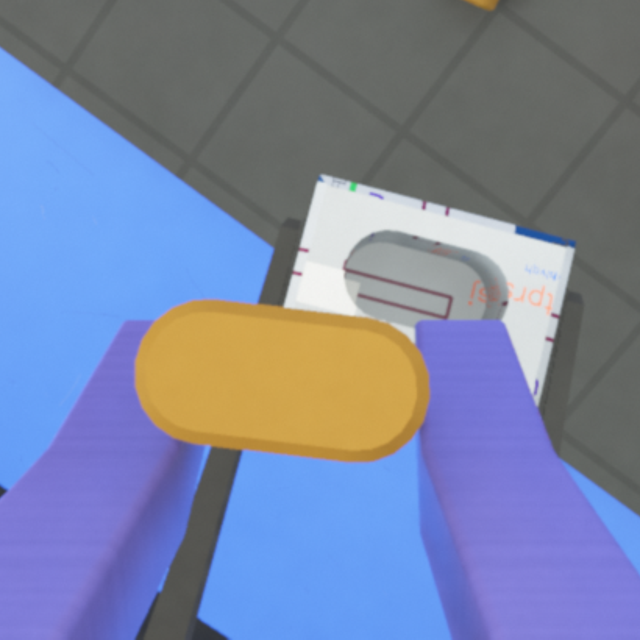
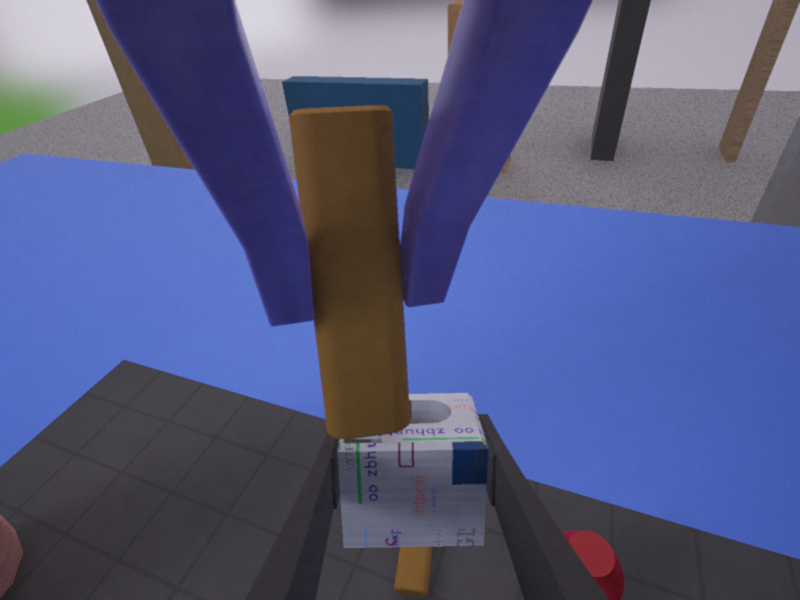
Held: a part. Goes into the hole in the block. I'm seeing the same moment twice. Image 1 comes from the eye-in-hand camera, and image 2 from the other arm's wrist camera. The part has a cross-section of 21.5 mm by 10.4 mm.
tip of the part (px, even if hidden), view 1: (329, 362)
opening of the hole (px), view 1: (426, 284)
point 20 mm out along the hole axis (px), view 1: (439, 278)
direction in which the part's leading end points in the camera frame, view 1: [0.00, 0.16, 0.99]
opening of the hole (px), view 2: (409, 411)
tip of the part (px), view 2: (369, 427)
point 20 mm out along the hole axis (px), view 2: (408, 347)
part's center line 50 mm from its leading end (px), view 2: (351, 232)
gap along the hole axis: 4.0 mm
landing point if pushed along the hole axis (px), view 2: (369, 440)
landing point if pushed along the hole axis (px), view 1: (329, 361)
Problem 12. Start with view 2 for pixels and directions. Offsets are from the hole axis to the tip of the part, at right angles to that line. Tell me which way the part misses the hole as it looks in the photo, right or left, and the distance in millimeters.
Left, 11.0 millimeters
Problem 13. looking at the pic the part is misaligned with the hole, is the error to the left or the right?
to the left
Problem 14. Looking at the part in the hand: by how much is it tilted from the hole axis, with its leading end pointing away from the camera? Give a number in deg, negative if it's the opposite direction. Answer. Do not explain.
-0.2
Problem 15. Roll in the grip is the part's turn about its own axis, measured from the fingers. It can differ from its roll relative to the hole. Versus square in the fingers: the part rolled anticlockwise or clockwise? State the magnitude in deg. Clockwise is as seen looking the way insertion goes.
clockwise, 6.8°
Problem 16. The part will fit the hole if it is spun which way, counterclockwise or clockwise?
clockwise
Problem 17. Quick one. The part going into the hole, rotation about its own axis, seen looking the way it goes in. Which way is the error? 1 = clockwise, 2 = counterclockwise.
2
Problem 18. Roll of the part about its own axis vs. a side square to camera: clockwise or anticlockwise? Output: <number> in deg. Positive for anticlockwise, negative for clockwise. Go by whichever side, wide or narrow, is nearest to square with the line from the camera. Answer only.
1.7
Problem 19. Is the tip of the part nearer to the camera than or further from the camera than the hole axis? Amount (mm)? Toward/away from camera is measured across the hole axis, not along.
nearer, 13.6 mm
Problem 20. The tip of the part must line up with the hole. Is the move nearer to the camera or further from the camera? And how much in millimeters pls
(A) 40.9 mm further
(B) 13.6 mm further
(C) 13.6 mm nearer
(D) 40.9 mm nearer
B
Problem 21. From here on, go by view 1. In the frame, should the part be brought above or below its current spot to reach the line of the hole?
Above
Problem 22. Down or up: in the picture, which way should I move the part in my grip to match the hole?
up
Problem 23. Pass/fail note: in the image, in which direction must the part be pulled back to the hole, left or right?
Right
